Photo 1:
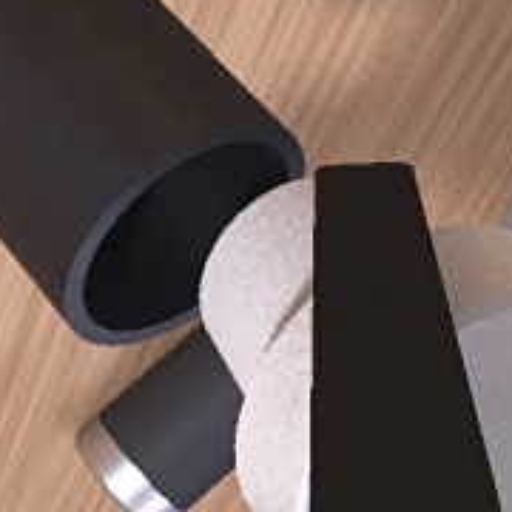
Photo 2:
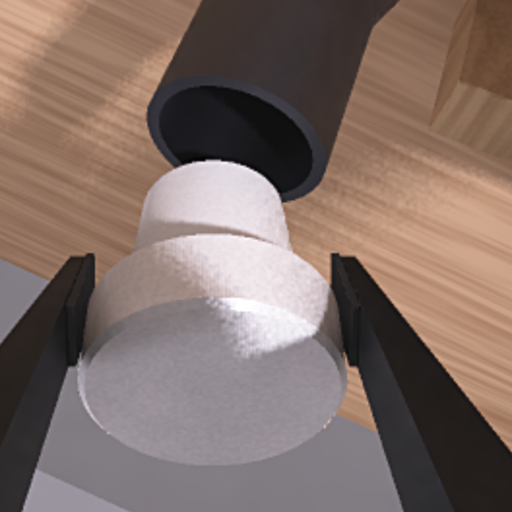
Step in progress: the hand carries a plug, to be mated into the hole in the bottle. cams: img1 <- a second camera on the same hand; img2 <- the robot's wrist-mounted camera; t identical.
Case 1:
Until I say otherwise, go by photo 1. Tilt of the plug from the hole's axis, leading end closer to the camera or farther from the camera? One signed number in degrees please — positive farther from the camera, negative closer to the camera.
22

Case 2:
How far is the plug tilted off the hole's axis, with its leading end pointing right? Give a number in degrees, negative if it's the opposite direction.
1

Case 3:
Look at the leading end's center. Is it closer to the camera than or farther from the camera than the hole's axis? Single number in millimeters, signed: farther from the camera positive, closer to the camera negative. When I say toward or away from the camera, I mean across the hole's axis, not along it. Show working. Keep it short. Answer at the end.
Photo 1: leading end at [299, 273], hole at [190, 239]
Photo 2: leading end at [212, 214], hole at [234, 143]
Let g be the gap along the axis, d the offset away from photo 1's camera, and s the offset to the right in photo 1
s ≈ 6.5 mm
In photo 1 it looks 10.8 mm out along the axis: 0.87 g + 0.49 d - 0.01 s = 10.8
In photo 2 it looks 1.2 mm across the axis (right is positive): -0.7 d + 0.71 s = 1.2
Solving: g = 9.7 mm, d = 4.9 mm
Answer: 4.9
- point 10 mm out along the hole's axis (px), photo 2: [215, 188]
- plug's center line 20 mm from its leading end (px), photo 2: [212, 303]
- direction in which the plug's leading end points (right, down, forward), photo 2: [0.00, -0.62, 0.79]
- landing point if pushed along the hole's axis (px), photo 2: [230, 171]
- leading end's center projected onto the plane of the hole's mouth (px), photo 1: [246, 216]
